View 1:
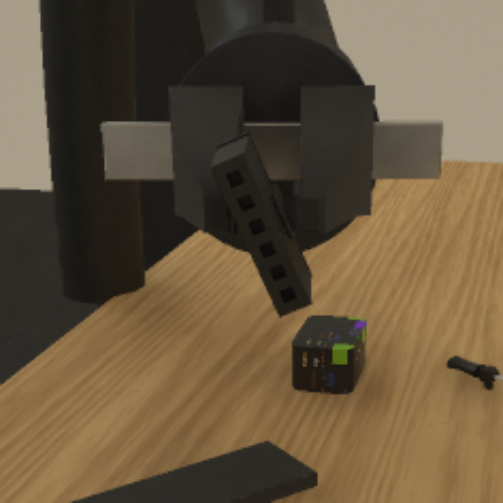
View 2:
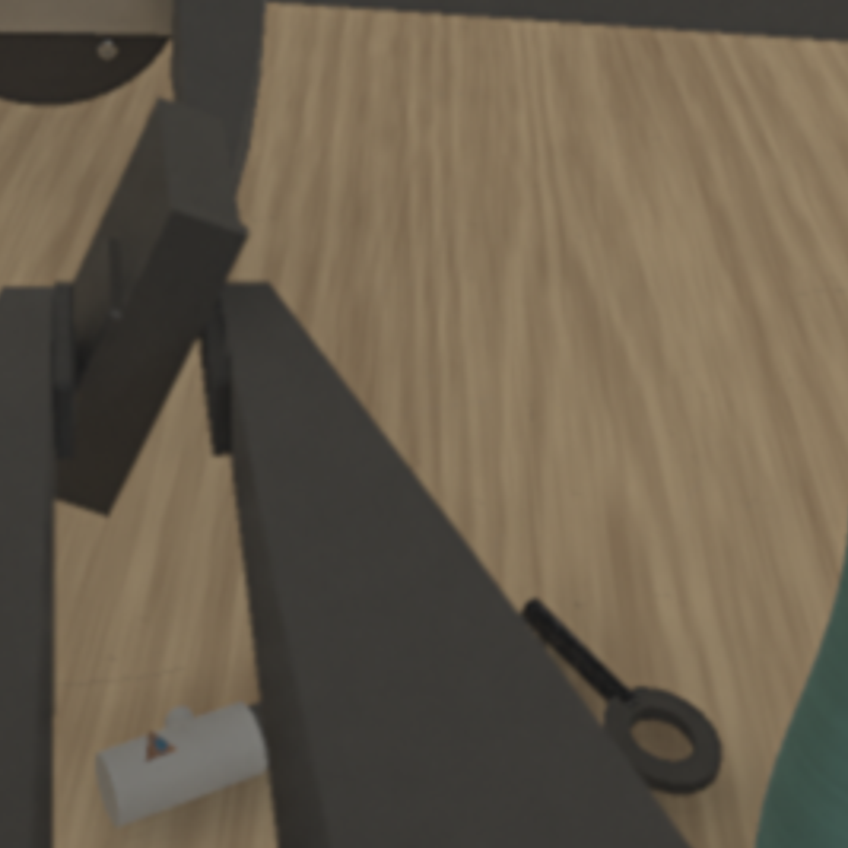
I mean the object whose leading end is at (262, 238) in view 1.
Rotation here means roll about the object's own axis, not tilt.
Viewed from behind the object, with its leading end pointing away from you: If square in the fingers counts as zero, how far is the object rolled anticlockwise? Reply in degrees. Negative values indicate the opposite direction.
-23
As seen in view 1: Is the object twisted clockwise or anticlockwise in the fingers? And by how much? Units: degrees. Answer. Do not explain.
23° anticlockwise
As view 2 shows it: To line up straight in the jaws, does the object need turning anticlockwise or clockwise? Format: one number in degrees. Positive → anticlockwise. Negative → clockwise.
23
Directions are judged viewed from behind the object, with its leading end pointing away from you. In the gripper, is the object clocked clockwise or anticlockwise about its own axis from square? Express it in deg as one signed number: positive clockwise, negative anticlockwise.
23
